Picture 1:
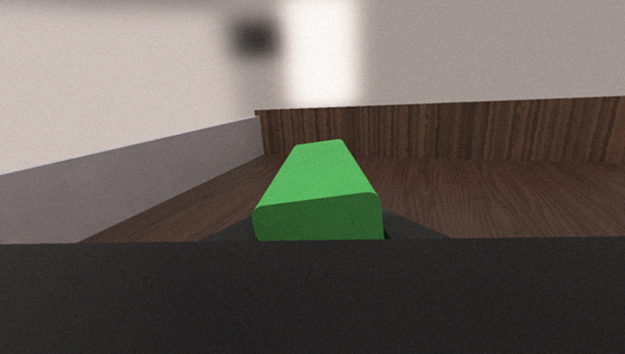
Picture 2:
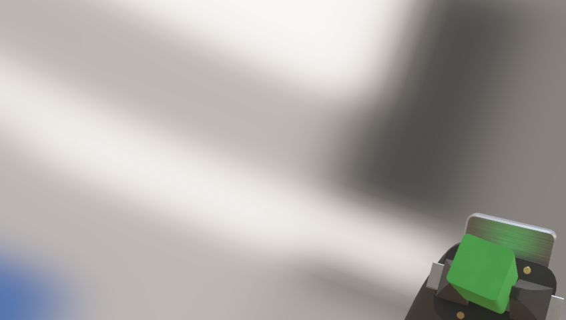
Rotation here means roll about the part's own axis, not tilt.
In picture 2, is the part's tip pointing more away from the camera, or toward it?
toward
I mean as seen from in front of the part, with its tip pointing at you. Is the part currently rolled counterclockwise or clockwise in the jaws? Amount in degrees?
clockwise, 6.8 degrees
